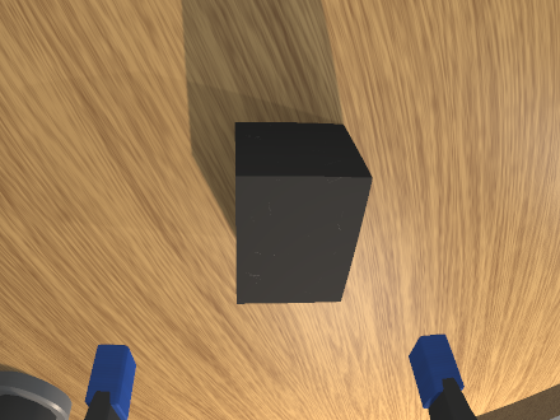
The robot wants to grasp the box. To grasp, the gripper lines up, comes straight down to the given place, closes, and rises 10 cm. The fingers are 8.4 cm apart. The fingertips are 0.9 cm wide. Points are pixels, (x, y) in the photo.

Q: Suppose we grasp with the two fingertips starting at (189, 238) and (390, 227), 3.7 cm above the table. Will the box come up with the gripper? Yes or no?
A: Yes
